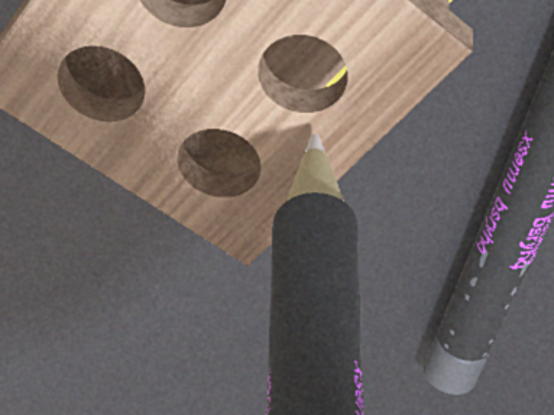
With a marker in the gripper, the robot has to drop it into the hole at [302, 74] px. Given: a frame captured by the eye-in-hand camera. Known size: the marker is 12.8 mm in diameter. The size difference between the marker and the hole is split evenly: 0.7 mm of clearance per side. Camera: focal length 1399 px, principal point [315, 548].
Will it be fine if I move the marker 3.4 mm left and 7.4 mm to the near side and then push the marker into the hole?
Not yet. Swing the marker's tail end 5° left, pivoting on its leading end. Then make that move, and push it straight in.
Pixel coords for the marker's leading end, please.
[315, 137]
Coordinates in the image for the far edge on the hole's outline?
[297, 112]
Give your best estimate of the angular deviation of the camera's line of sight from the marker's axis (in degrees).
36
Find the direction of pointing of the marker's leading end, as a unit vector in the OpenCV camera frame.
[0.00, -0.79, 0.61]
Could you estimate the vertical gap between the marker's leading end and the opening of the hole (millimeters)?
5.1
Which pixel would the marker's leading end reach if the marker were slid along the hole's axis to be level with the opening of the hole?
[317, 117]
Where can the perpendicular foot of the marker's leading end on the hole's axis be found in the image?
[299, 94]
